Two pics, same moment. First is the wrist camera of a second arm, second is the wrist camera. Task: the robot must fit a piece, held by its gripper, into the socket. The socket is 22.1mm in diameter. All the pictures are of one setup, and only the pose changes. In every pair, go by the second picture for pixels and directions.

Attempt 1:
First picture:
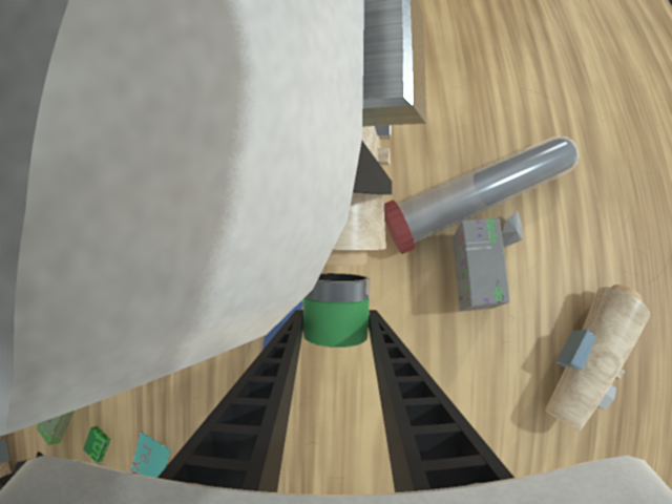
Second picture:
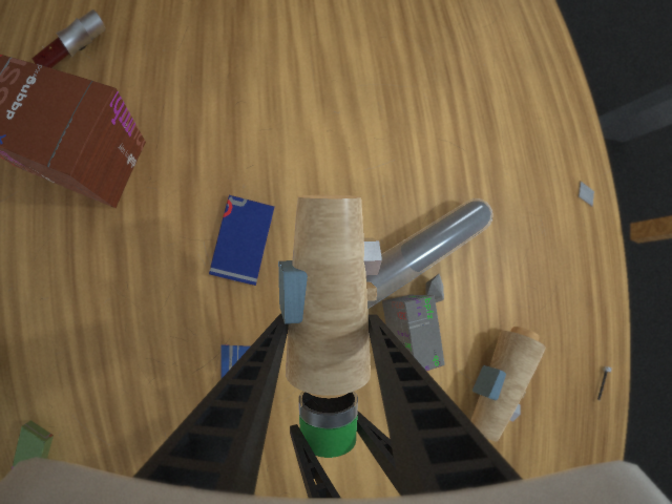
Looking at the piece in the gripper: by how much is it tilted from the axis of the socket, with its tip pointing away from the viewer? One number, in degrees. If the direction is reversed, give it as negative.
0
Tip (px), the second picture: (327, 384)
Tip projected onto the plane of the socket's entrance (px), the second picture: (327, 395)

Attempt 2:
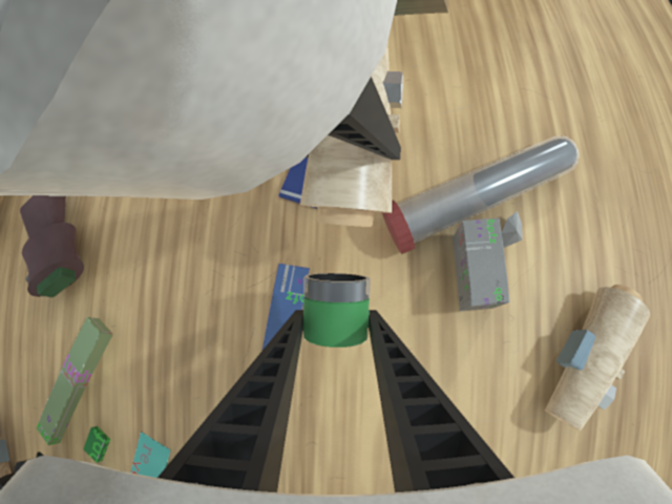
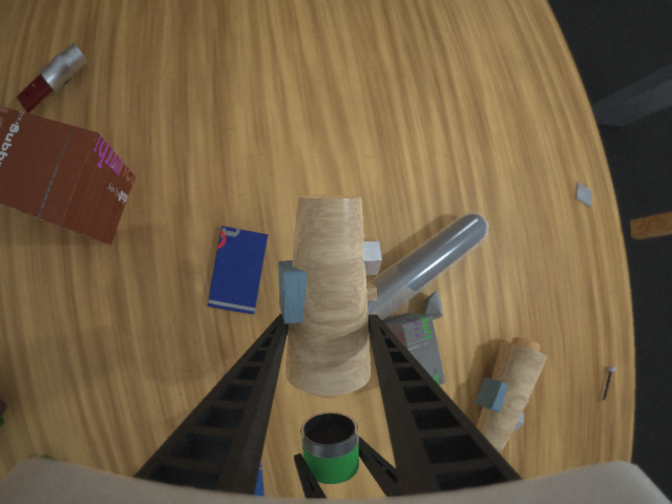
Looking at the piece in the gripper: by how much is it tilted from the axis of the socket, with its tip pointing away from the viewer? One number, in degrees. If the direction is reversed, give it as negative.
0
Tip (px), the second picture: (327, 384)
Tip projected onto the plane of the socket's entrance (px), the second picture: (330, 421)
